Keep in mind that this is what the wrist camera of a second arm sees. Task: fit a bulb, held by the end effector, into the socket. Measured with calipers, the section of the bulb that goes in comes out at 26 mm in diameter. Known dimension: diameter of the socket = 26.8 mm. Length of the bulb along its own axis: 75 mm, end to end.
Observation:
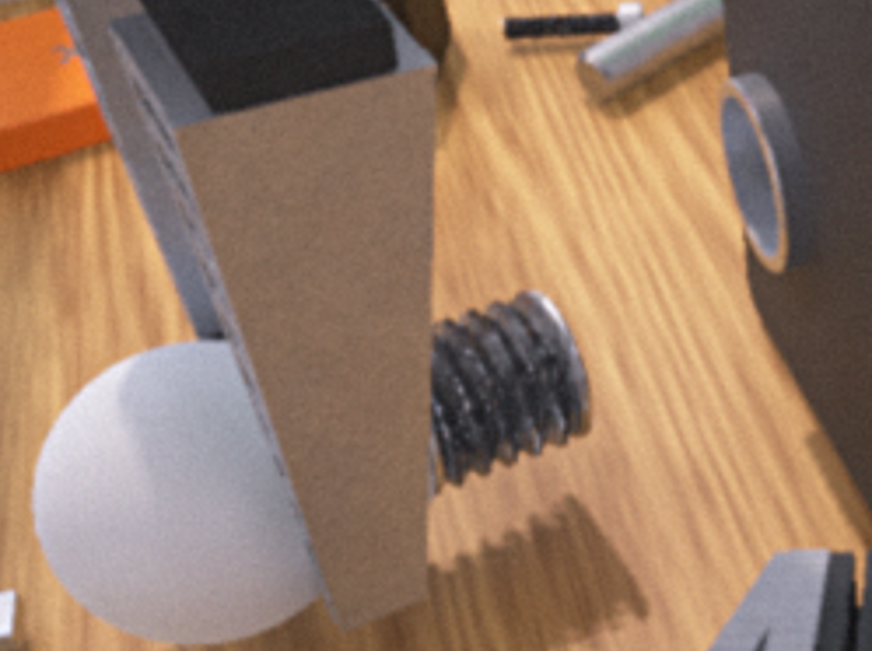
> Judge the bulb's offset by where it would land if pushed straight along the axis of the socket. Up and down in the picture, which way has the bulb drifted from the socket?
Down
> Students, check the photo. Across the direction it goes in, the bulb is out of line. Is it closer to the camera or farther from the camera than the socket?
Farther
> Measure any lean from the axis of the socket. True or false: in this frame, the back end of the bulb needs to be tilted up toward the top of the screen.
True
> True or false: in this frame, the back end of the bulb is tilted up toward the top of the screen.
False
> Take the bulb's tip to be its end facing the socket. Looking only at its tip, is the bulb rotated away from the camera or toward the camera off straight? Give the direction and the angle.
Away from the camera, 11°
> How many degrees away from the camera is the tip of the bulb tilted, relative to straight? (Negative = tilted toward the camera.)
11°
